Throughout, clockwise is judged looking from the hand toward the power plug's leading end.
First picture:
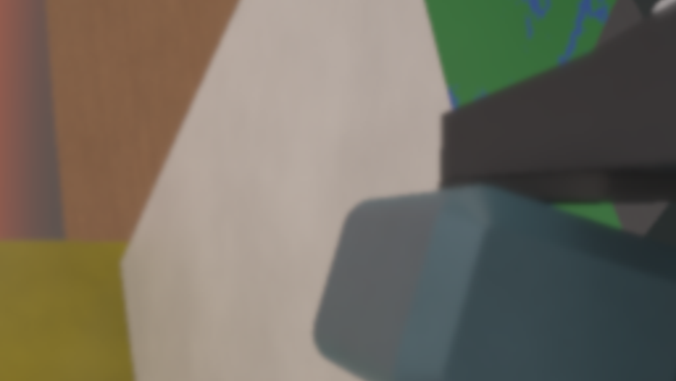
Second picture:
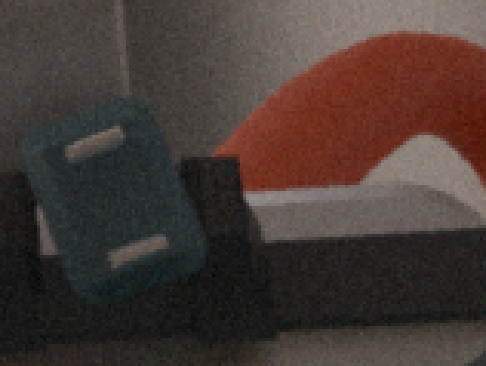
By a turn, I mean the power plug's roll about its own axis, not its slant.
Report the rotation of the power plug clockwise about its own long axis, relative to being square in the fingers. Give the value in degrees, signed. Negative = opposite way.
17
